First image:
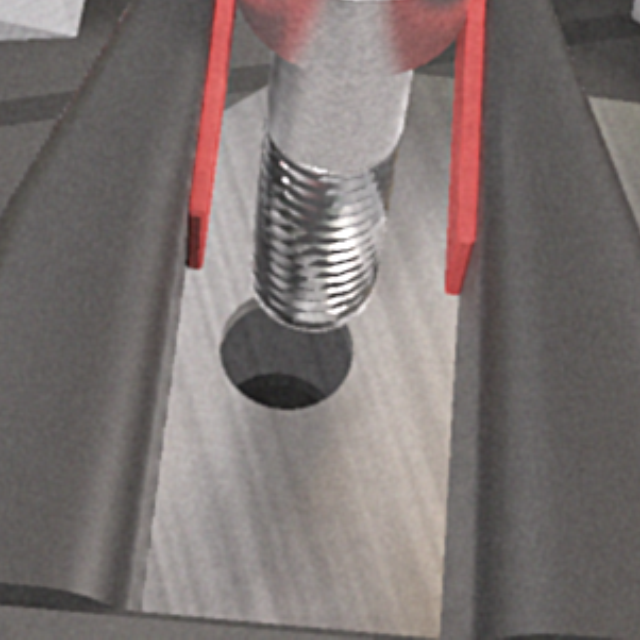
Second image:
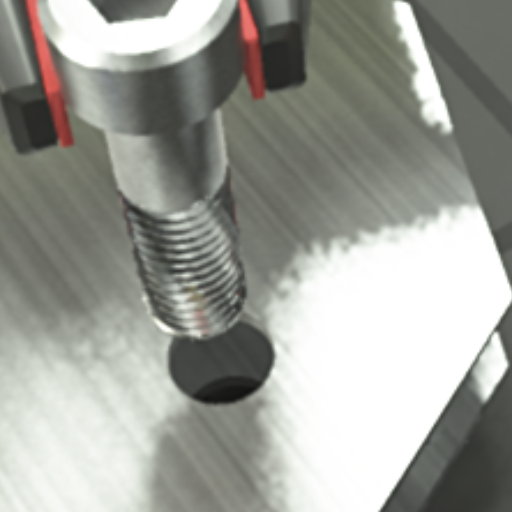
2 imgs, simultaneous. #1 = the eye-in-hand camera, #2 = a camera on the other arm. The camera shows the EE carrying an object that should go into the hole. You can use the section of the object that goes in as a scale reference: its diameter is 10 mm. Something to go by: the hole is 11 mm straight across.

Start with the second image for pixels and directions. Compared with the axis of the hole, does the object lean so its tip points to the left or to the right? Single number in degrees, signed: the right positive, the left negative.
0.0
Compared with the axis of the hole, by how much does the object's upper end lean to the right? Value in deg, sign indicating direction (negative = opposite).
0.0
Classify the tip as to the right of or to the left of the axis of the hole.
Left
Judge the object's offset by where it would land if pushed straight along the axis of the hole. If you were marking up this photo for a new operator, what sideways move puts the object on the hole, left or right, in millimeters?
Right, 1.3 mm
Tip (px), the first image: [312, 277]
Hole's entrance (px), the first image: [286, 348]
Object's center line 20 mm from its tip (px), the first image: [332, 128]
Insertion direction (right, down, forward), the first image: [-0.11, 0.68, 0.72]
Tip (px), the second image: [196, 296]
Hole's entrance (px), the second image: [221, 355]
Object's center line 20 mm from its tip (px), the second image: [173, 176]
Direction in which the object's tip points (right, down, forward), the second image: [0.07, 0.65, 0.76]
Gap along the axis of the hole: 11.6 mm
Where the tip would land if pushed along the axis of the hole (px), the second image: [208, 357]
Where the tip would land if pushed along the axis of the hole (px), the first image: [302, 352]
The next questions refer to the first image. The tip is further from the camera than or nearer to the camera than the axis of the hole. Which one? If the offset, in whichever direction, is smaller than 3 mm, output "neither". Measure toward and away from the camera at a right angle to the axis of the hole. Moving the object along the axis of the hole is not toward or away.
neither
